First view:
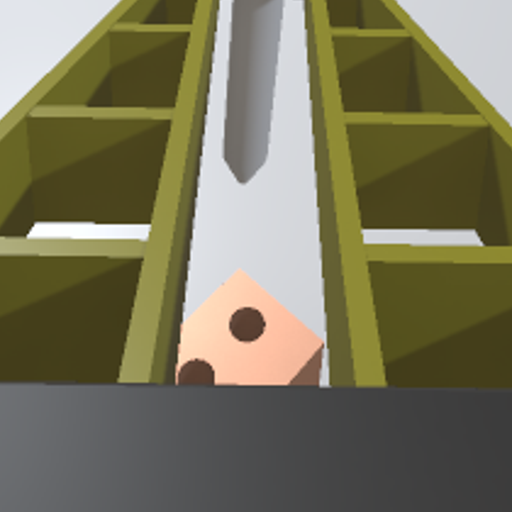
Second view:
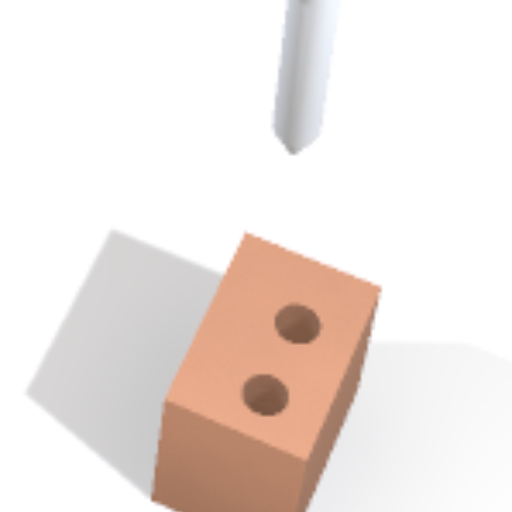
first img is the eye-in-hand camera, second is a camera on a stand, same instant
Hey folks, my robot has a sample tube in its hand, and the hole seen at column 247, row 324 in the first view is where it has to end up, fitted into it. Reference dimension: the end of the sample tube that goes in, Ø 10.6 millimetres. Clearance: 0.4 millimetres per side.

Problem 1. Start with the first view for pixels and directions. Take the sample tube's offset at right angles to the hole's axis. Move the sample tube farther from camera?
Yes

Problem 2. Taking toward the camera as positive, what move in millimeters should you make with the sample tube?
-9.0 mm

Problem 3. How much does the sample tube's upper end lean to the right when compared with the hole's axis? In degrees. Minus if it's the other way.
+3

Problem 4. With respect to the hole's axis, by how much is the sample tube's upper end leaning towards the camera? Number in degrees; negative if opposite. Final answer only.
-3

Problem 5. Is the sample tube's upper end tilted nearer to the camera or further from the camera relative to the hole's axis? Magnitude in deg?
3° further
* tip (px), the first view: [242, 179]
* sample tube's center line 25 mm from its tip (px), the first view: [249, 108]
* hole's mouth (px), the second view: [265, 395]
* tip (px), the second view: [293, 149]
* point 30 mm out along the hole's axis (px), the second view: [278, 326]
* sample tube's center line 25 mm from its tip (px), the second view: [302, 85]
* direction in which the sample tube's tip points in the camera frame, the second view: [0.06, 0.67, 0.74]
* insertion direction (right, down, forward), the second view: [0.02, 0.71, 0.70]
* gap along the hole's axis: 86.8 mm
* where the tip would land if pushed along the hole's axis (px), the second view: [255, 362]
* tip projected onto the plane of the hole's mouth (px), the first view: [243, 353]
